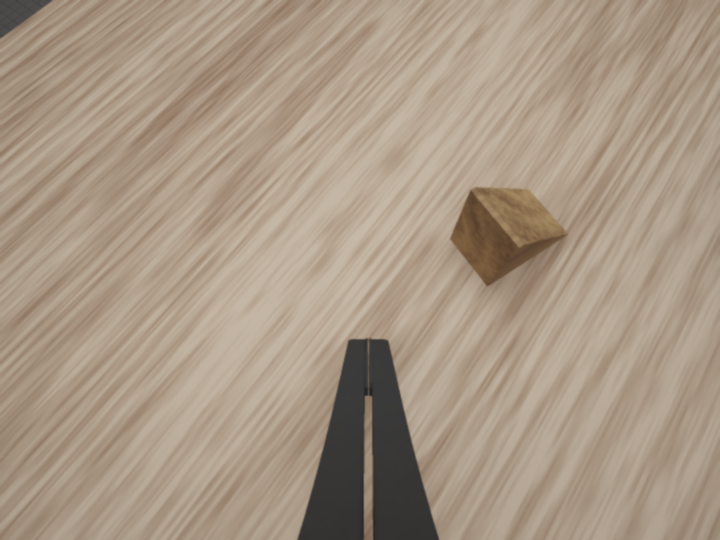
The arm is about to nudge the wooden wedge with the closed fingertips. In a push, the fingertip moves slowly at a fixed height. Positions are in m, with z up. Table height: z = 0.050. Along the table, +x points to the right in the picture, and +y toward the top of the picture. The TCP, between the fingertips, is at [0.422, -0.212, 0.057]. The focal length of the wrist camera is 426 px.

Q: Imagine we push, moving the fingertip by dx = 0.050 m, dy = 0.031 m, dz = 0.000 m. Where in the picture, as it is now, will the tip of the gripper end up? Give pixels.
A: [488, 265]

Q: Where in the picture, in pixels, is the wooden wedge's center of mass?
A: [506, 230]

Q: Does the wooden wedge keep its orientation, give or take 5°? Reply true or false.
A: false
